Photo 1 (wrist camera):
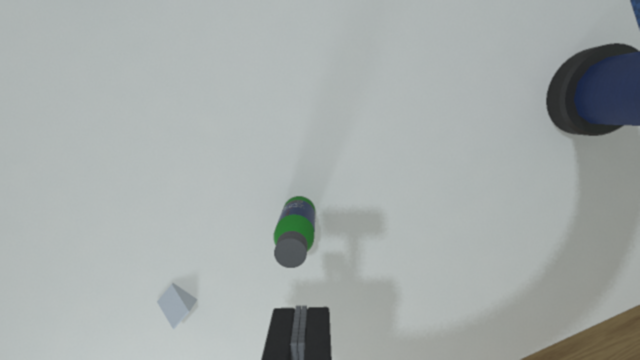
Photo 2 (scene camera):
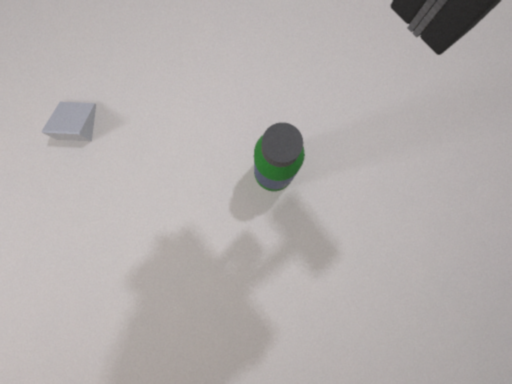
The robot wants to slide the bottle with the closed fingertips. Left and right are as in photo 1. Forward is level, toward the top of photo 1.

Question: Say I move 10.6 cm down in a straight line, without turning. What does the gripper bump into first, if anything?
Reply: Nothing
